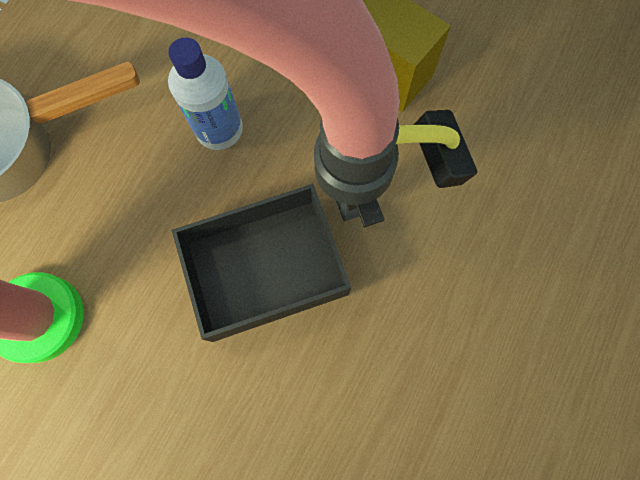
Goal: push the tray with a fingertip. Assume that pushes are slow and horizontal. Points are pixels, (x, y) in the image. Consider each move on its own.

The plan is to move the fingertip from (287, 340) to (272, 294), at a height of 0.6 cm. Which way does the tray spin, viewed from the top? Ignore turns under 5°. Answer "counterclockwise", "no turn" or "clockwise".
no turn

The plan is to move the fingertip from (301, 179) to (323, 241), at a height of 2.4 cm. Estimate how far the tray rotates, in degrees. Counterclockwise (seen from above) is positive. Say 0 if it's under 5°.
-31

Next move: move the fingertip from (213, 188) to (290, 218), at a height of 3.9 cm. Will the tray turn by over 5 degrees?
Yes

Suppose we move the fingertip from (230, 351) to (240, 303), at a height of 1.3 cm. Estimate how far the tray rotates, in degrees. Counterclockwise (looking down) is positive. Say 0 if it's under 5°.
-11

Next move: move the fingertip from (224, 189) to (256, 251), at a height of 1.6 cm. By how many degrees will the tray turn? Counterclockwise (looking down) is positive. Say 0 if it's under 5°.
0

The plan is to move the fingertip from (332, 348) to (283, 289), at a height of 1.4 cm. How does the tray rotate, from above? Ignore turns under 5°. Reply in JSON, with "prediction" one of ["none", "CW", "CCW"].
{"prediction": "none"}
